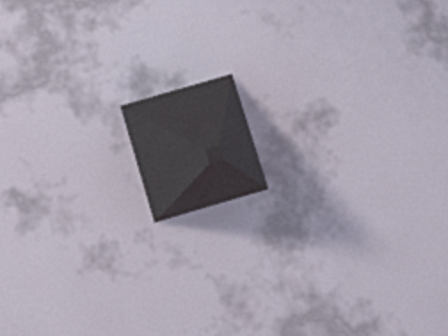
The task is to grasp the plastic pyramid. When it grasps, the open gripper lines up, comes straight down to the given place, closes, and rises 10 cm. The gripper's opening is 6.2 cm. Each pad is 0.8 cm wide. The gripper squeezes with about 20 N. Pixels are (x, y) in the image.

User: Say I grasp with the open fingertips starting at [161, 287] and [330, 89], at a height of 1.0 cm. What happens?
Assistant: It slips out as the fingers close.
